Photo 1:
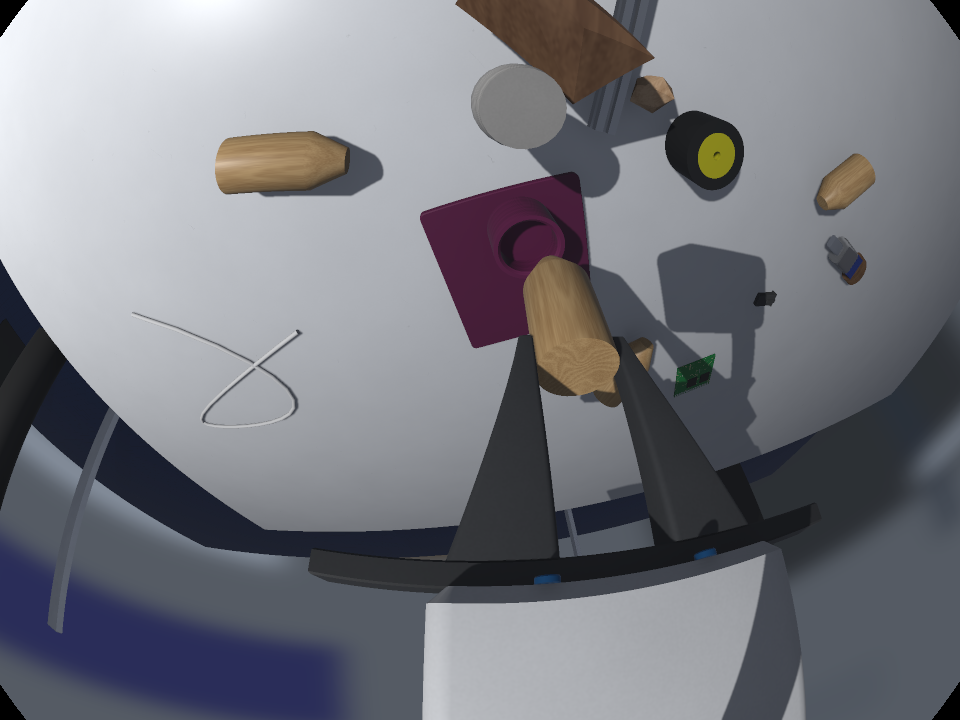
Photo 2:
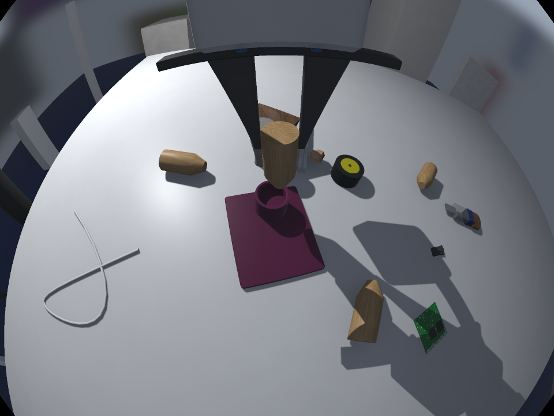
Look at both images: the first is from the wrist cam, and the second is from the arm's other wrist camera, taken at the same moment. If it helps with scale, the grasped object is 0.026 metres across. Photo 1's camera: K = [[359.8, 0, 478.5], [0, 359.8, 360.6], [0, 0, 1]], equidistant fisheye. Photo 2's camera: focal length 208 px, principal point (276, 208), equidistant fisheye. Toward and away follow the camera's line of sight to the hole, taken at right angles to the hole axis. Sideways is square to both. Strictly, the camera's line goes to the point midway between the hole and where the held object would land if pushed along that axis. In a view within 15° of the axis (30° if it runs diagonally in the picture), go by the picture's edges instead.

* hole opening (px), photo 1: (529, 248)
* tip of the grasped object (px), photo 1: (550, 267)
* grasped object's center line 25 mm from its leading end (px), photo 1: (561, 304)
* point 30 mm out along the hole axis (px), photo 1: (547, 287)
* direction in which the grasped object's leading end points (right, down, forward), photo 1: [0.00, -0.73, 0.68]
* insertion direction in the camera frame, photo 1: [-0.11, -0.73, 0.68]
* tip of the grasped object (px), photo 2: (279, 183)
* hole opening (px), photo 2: (272, 193)
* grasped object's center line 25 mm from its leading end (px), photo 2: (279, 163)
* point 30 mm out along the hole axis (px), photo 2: (275, 172)
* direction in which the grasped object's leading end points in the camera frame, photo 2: [0.02, 0.52, 0.86]
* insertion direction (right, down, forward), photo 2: [-0.09, 0.52, 0.85]
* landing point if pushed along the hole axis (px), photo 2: (278, 194)
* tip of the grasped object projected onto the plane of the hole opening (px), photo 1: (541, 248)
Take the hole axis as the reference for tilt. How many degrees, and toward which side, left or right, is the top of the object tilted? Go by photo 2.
6 degrees, left
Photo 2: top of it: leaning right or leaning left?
left
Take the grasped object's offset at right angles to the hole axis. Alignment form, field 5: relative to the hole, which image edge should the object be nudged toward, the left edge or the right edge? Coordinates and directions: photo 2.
Left edge
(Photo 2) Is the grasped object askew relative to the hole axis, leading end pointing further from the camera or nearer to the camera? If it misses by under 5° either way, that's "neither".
neither
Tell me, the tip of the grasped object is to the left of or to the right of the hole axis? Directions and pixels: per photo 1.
right
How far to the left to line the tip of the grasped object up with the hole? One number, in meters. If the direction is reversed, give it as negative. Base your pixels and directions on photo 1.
+0.0046
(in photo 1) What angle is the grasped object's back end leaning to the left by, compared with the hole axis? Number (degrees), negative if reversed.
+6
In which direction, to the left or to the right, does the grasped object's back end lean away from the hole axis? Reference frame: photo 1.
left
